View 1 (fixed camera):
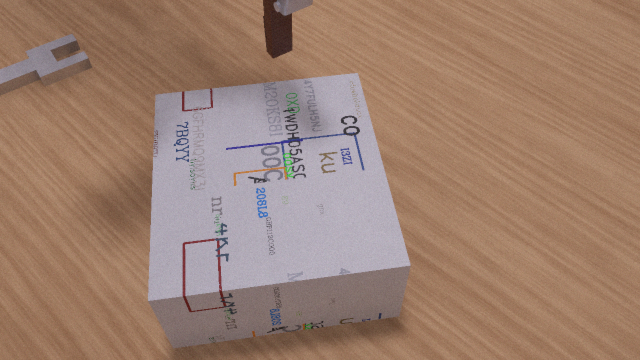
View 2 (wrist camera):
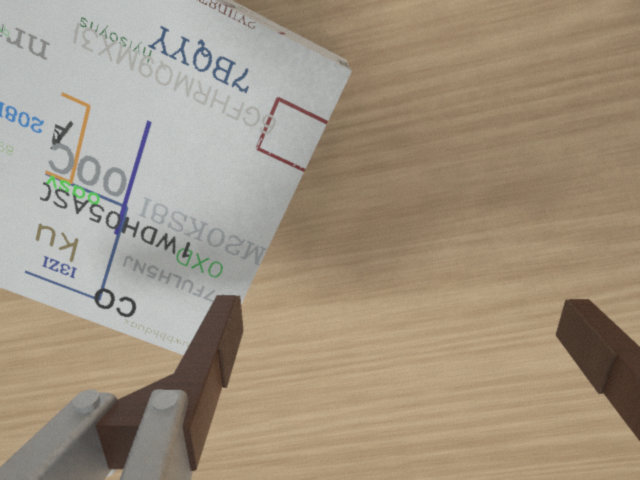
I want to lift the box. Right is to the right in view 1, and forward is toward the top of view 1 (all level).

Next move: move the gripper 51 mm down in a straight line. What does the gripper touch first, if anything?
The box
